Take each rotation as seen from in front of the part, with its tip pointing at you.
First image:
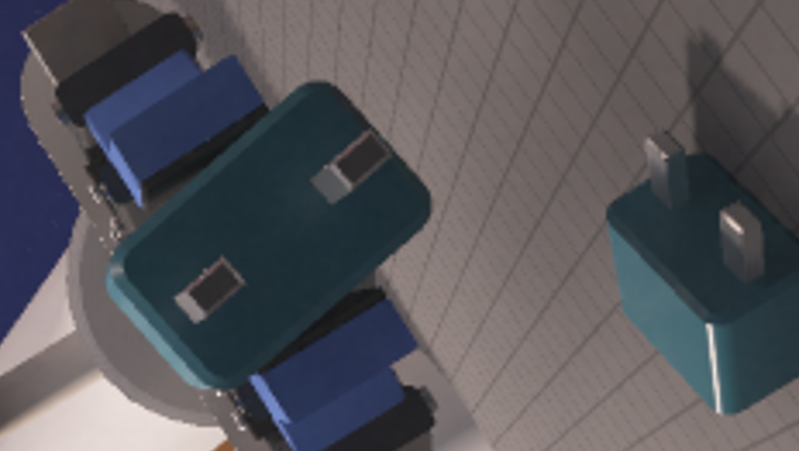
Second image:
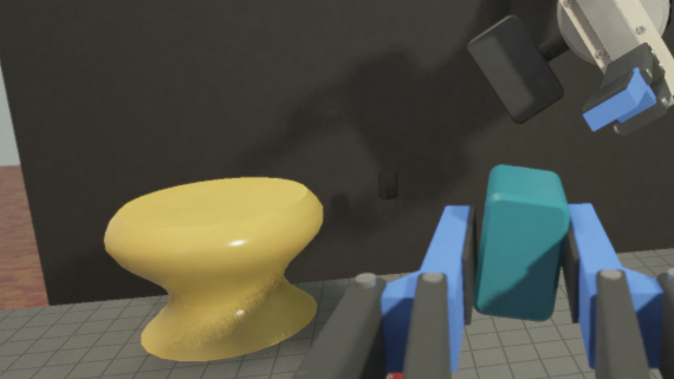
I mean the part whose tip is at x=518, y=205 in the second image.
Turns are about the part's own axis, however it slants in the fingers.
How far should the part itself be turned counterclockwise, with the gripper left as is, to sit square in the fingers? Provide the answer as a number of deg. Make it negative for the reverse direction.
-9

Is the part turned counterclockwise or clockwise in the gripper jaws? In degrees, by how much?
9° counterclockwise

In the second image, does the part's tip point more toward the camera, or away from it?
Away
